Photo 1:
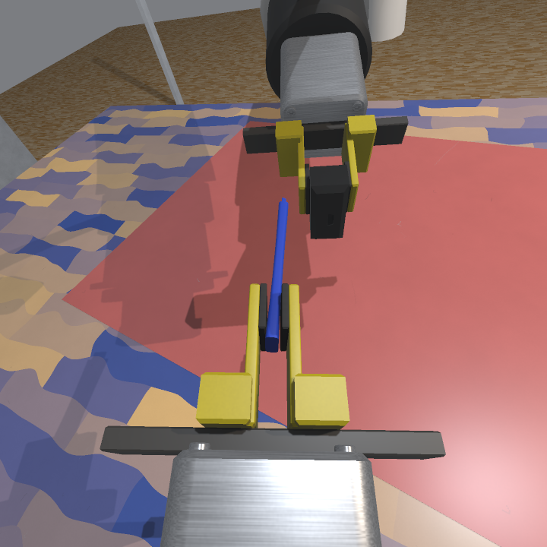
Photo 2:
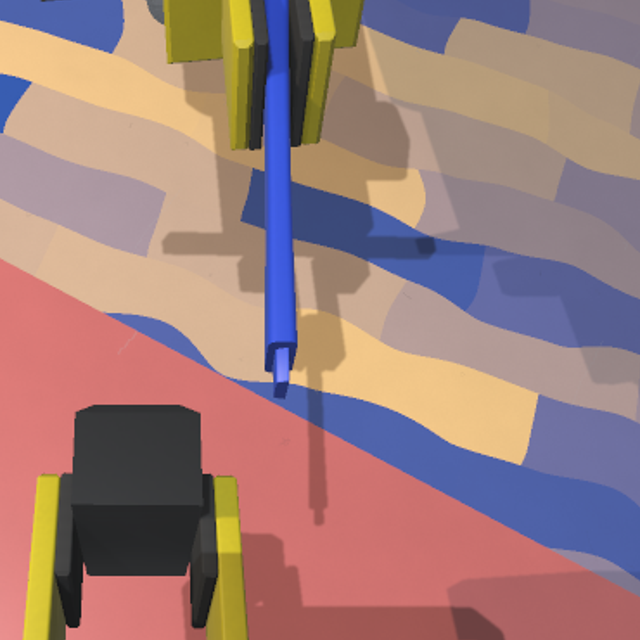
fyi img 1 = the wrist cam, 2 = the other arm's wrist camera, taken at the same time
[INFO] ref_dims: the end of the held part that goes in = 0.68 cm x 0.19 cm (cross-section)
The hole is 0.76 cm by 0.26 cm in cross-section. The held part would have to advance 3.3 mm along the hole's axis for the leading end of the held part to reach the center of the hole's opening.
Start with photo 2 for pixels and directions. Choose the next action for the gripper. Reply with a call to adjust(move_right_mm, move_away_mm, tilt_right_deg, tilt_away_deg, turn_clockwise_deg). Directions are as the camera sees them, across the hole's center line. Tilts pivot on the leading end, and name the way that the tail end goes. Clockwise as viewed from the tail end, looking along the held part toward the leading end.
adjust(-23.3, 13.5, -3, 5, -6)
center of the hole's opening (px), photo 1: [330, 220]
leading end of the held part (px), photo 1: [283, 203]
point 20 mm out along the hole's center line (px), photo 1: [333, 252]
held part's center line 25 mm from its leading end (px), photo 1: [280, 242]
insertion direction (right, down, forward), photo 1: [0.03, -0.83, 0.55]
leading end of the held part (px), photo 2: [281, 390]
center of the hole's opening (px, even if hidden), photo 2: [130, 453]
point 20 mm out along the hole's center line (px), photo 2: [131, 348]
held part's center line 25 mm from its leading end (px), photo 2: [278, 242]
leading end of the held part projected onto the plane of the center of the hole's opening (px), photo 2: [282, 410]
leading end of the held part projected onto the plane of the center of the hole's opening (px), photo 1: [283, 198]
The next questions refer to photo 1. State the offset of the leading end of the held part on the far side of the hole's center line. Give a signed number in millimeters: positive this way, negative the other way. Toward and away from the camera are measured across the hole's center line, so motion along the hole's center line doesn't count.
-16
